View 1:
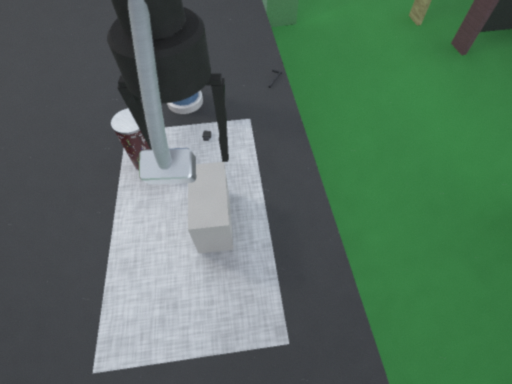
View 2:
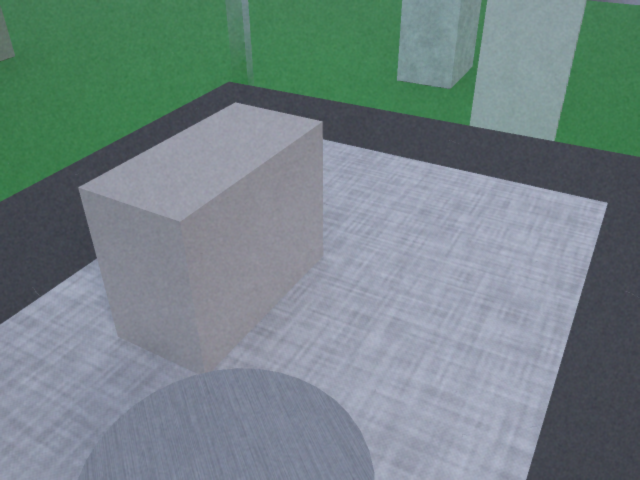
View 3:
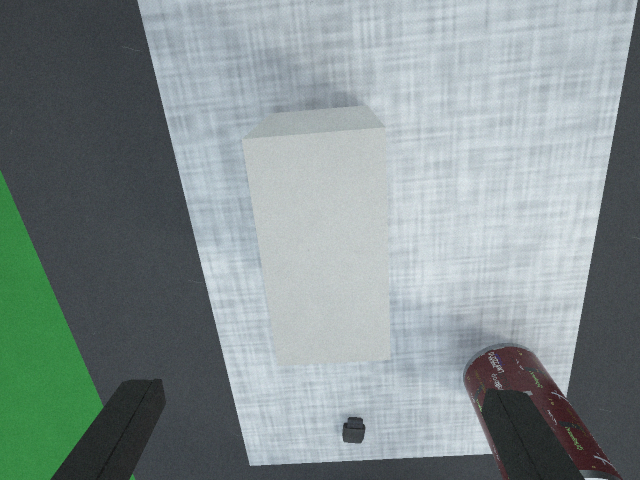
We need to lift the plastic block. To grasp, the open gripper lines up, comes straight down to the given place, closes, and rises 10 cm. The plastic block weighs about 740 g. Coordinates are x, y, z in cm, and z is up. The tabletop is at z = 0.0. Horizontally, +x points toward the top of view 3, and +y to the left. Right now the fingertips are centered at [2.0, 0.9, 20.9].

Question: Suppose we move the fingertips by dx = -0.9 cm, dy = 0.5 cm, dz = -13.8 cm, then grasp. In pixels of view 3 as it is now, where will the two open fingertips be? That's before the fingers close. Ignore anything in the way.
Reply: [250, 221] and [388, 224]

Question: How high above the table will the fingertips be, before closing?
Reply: 7.2 cm

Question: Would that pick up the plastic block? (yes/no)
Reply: yes
